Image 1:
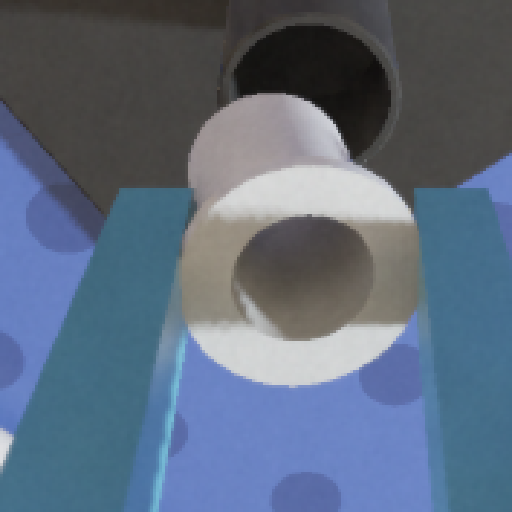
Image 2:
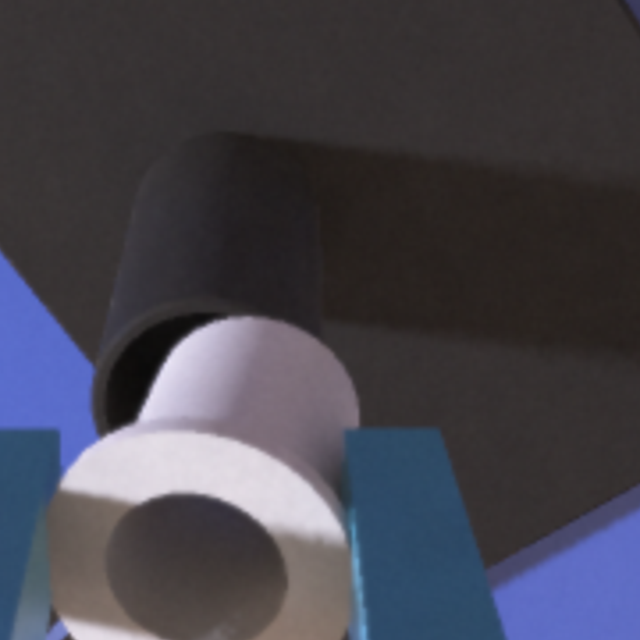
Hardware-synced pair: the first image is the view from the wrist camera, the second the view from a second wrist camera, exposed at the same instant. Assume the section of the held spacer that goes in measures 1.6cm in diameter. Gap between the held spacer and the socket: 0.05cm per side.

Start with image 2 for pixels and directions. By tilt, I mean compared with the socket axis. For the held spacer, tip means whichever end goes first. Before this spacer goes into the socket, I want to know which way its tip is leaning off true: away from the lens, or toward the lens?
Toward the lens

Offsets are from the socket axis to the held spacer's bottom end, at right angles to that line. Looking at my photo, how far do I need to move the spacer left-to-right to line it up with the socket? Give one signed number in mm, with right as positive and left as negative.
-4.0 mm

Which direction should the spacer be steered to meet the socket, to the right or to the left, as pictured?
It should be steered to the left.

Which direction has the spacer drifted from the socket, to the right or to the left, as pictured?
It has drifted to the right.

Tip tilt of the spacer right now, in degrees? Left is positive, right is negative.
-8.7°

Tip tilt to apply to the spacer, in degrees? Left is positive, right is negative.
+8.7°

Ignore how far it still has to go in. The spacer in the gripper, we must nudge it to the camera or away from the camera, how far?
Away from the camera, 4.1 mm.
